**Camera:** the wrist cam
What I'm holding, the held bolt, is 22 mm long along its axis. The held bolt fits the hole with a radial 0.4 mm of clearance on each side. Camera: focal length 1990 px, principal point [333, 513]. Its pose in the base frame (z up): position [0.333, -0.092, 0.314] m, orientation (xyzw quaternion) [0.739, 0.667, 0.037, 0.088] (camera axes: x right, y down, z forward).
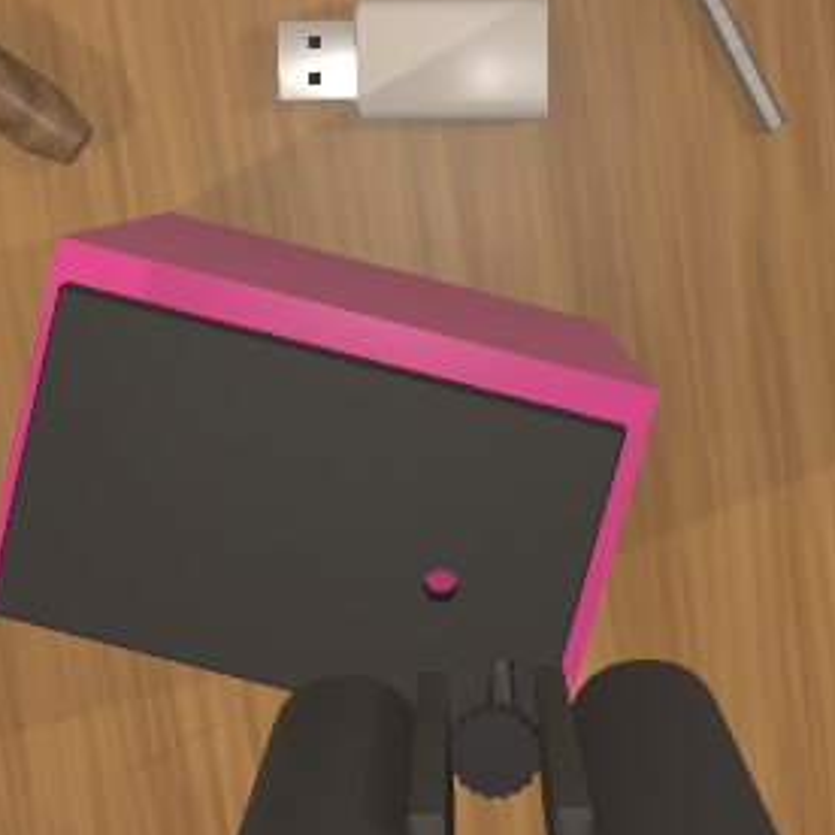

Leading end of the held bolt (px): [505, 673]
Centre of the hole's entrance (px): [440, 586]
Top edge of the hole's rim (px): [441, 570]
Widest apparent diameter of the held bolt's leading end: 34 px
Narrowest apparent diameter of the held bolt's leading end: 32 px
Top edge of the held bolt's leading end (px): [505, 657]
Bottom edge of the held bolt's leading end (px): [505, 689]
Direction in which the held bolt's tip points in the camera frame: [0.12, -0.21, 0.97]
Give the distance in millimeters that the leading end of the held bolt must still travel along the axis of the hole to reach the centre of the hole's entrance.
Hard to tell from nearly end-on: about 35 to 57 mm. A side view would help.
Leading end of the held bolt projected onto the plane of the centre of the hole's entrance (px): [496, 577]
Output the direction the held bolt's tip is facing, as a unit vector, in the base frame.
[-0.02, 0.06, -1.00]
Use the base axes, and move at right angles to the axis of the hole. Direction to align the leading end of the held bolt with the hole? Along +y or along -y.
-y
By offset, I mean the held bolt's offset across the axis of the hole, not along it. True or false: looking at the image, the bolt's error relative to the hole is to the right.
True
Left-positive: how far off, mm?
-6 mm
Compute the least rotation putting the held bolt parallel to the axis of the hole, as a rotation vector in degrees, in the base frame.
[-4, -1, 0]
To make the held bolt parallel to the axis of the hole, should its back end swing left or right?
Right
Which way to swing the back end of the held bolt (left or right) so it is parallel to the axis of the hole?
Right
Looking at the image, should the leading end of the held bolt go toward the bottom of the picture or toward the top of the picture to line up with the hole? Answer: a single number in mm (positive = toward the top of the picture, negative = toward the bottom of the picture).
-1
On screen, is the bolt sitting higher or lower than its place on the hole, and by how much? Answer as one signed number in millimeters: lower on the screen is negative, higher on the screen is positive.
+1 mm
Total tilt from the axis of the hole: 3.8 degrees
